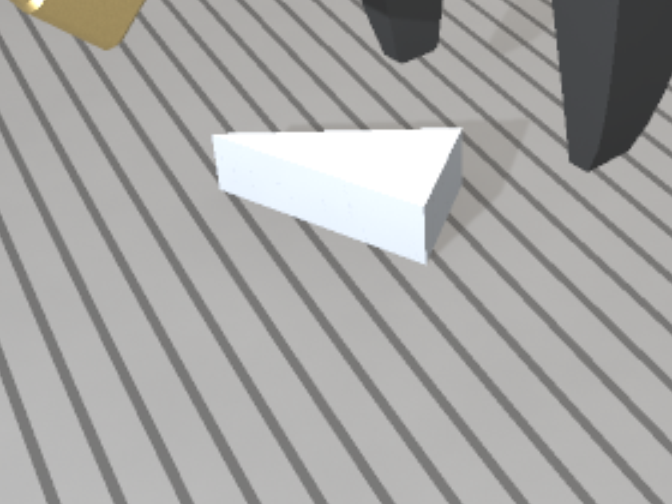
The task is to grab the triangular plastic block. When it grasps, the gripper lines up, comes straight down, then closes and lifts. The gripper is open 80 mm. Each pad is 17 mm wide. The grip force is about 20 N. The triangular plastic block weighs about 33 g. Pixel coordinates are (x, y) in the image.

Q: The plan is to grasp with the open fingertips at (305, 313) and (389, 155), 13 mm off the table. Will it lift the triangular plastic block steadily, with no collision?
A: No.
